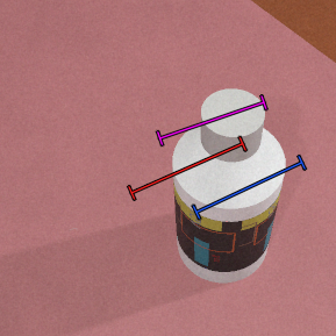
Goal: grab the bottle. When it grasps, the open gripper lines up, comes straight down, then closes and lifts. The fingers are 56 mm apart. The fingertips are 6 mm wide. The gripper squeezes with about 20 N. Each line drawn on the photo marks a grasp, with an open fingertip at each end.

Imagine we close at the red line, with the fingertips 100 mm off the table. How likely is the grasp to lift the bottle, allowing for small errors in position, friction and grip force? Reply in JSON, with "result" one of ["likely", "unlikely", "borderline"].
{"result": "unlikely"}
